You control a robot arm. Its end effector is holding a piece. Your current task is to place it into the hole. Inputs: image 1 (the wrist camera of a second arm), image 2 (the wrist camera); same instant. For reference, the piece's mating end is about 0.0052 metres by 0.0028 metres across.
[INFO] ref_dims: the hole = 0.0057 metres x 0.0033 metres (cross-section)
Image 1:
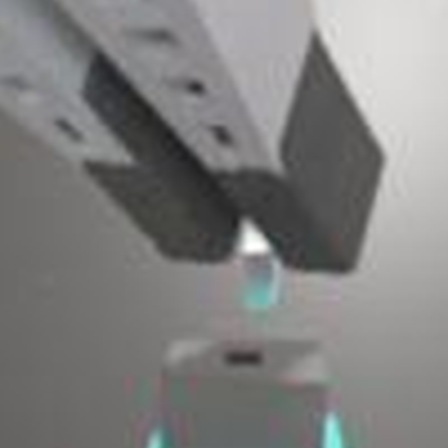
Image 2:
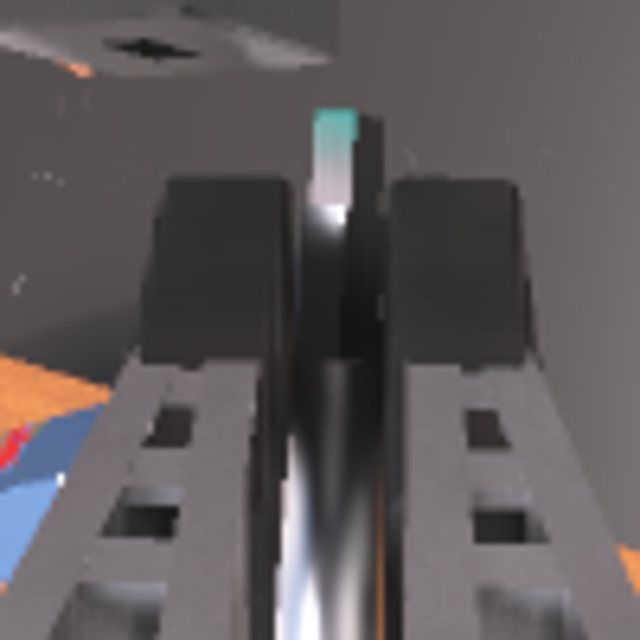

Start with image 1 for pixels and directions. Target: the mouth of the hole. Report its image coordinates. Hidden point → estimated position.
(244,357)
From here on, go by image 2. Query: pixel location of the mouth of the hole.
(151,49)
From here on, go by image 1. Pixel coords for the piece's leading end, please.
(259,303)
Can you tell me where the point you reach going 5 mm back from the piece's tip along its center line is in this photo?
(262,257)
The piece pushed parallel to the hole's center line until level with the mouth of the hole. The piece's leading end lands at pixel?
(259,305)
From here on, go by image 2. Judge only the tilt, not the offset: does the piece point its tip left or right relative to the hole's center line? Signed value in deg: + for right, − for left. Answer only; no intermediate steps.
2
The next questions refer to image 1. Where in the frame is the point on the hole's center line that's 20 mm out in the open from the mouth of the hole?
(243,134)
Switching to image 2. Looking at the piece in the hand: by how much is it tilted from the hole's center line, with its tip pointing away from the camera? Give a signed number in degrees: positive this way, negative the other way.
-2
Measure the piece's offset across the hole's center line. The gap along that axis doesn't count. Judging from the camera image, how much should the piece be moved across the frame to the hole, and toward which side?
11.9 mm toward the left
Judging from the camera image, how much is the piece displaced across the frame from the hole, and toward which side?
11.9 mm toward the right
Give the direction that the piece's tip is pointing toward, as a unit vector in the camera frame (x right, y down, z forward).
[0.05, -0.99, 0.17]
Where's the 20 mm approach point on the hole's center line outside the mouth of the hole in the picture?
(140,428)
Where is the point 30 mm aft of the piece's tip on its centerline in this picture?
(328,586)
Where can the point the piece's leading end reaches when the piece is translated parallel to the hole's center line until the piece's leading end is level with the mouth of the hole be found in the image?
(351,112)
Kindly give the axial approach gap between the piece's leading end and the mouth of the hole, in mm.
0.2 mm
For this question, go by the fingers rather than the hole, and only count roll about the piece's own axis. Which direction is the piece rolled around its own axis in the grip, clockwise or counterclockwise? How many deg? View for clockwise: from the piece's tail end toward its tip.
Unclear from this view: somewhere between 1° clockwise and 33° counterclockwise. I'd look again from closer, or from another side.
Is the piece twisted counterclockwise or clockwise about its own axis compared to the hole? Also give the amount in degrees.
Unclear from this view: somewhere between 12° clockwise and 21° counterclockwise. I'd look again from closer, or from another side.
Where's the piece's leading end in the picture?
(351,115)
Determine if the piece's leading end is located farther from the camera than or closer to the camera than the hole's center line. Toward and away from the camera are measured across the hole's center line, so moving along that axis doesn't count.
farther
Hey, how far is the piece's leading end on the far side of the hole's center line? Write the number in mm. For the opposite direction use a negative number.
23.2
